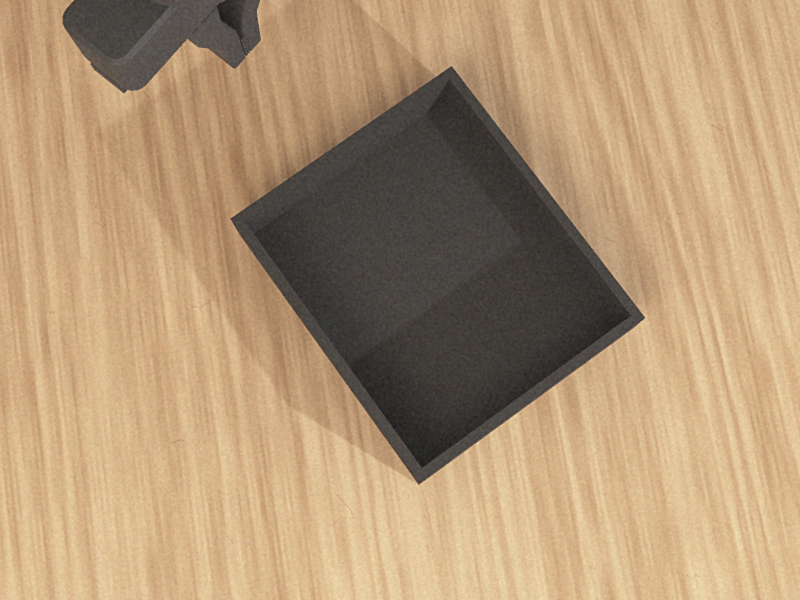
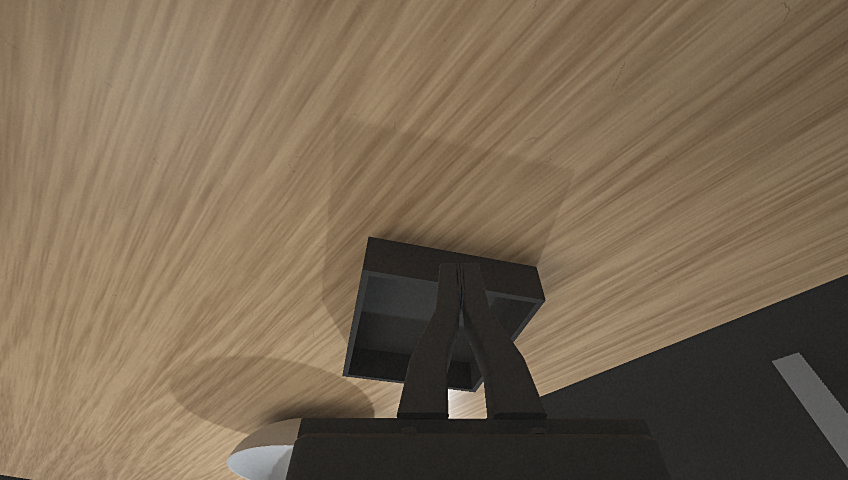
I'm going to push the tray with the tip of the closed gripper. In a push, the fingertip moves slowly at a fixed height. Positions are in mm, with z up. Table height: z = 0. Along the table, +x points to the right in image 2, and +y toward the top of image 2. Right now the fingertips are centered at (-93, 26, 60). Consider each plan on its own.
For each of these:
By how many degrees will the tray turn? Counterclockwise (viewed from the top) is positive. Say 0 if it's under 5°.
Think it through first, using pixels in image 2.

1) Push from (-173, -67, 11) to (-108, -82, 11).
Center of mass: (430, 320)
Path: (328, 308) to (423, 322)
The line of the push goes through the center of mass.
That leaves almost no lever to turn it.
Answer: 0

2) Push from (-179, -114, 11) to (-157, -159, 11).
Center of mass: (430, 320)
Path: (331, 345) to (366, 373)
Looking along the push, its line passes 81 mm right of the center of mass.
Pushing on the right turns it counterclockwise.
Answer: 15

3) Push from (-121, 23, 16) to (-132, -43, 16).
Center of mass: (430, 320)
Path: (398, 212) to (385, 293)
Looking along the push, its line passes 34 mm right of the center of mass.
Pushing on the right turns it counterclockwise.
Answer: 15

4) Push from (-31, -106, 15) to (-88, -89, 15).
Center of mass: (430, 320)
Path: (528, 347) to (452, 333)
The line of the push goes through the center of mass.
That leaves almost no lever to turn it.
Answer: 0

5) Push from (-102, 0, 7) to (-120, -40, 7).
Center of mass: (430, 320)
Path: (435, 232) to (405, 279)
Looking along the push, its line passes 32 mm right of the center of mass.
Pushing on the right turns it counterclockwise.
Answer: 14

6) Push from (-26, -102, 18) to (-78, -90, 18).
Center of mass: (430, 320)
Path: (535, 347) to (465, 337)
The line of the push goes through the center of mass.
That leaves almost no lever to turn it.
Answer: 0

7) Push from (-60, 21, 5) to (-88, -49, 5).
Center of mass: (430, 320)
Path: (516, 201) to (454, 286)
Looking along the push, its line passes 2 mm left of the center of mass.
That leaves almost no lever to turn it.
Answer: 0

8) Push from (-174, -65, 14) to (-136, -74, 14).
Center of mass: (430, 320)
Path: (325, 310) to (383, 319)
Looking along the push, its line passes 2 mm left of the center of mass.
That leaves almost no lever to turn it.
Answer: 0
